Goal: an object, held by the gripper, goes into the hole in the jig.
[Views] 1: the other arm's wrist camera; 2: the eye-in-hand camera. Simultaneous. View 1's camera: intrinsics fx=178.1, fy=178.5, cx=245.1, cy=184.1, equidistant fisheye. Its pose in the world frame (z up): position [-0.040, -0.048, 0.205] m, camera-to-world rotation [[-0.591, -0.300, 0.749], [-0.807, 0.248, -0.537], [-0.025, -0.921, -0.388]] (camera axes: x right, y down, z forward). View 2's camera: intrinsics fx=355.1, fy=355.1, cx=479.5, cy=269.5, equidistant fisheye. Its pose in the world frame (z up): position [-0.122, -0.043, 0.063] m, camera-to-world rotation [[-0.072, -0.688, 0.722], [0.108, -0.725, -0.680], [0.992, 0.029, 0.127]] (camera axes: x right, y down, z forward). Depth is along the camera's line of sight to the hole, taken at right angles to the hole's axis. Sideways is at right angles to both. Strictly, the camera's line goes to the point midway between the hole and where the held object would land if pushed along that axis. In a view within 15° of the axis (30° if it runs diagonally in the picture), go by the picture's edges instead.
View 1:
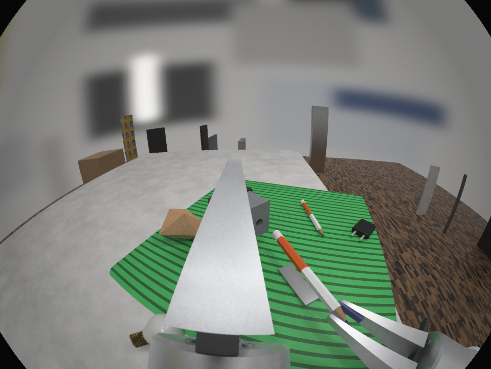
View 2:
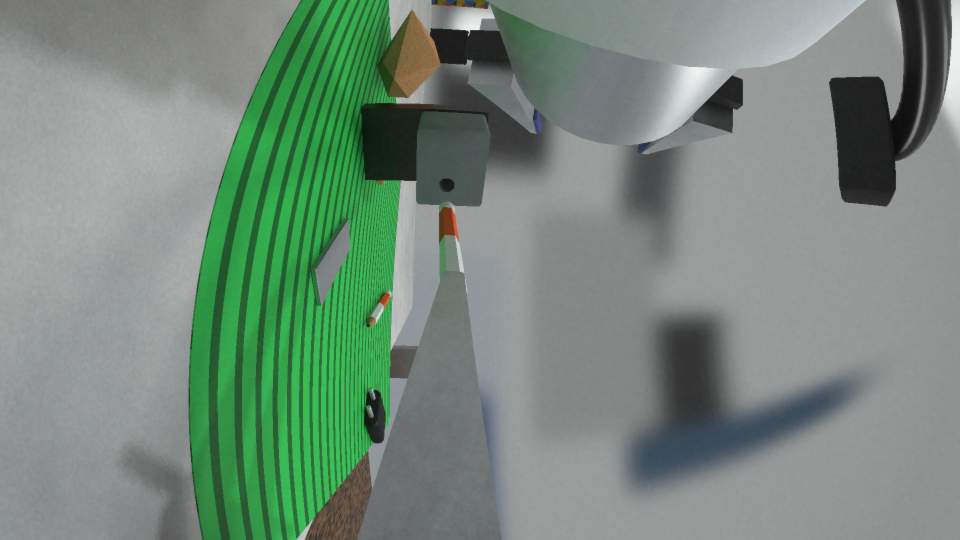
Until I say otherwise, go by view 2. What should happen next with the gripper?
Swing the object's tail end 18° away from the camera, pivoting on its leading end. Shift the object 1.1 mm toward the camera. Then slide it straight in.
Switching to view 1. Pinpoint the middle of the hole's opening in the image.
[259, 222]
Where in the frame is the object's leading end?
[275, 233]
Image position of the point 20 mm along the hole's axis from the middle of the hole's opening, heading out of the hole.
[269, 230]
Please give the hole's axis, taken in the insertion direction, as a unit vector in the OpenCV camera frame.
[-0.59, -0.30, 0.75]
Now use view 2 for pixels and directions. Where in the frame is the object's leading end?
[446, 208]
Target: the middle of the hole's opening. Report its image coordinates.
[446, 185]
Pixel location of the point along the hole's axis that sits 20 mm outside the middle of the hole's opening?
[446, 199]
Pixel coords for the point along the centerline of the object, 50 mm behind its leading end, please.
[448, 233]
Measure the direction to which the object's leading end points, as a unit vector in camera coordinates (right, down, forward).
[-0.11, -0.43, 0.90]
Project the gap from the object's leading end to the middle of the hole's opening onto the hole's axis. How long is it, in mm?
29.0 mm
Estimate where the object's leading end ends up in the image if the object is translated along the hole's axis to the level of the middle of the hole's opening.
[446, 186]
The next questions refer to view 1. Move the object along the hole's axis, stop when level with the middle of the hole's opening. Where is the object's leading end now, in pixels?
[260, 222]
